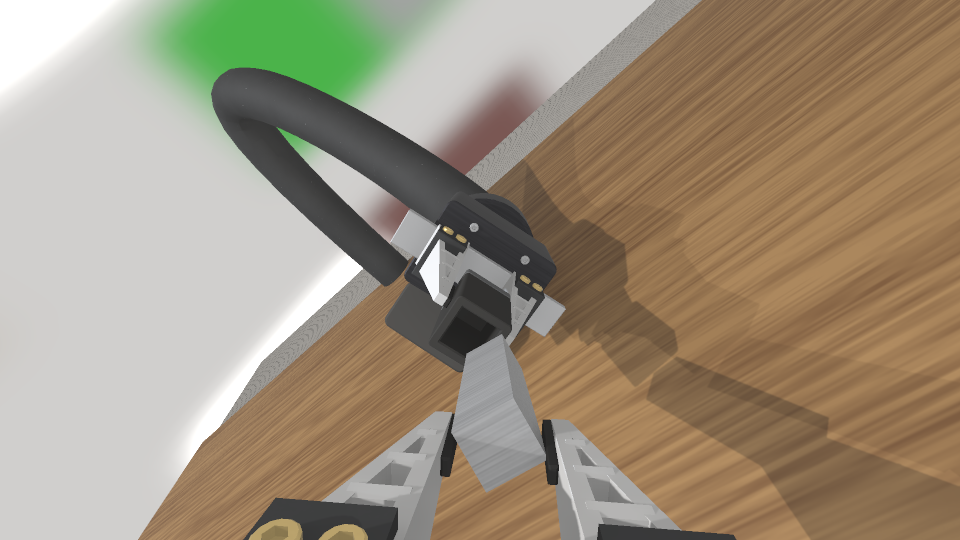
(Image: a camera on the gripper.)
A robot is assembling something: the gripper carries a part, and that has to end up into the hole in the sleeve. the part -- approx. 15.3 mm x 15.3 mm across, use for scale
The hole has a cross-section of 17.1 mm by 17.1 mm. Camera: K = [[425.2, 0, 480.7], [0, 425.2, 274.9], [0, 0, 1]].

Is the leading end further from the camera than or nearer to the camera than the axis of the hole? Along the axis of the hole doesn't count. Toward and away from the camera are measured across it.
further

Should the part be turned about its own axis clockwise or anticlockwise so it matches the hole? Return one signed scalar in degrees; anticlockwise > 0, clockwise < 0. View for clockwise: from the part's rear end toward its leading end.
+27

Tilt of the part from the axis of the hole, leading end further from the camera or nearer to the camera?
further

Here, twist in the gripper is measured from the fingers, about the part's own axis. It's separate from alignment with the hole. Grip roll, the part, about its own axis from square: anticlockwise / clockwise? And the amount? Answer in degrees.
anticlockwise, 32 deg

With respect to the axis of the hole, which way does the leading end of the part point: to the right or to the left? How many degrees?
left, 1 deg

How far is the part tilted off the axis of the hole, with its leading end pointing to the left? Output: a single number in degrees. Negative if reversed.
+1
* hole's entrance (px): [469, 336]
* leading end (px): [494, 361]
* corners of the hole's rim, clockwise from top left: [462, 307], [500, 330], [476, 364], [439, 341]
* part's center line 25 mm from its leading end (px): [495, 381]
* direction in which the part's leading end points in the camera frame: [0.01, -0.06, 1.00]
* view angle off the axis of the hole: 25 deg
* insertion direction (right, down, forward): [0.05, -0.27, 0.96]
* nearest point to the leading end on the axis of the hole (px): [468, 342]
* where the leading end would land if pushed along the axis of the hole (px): [494, 354]
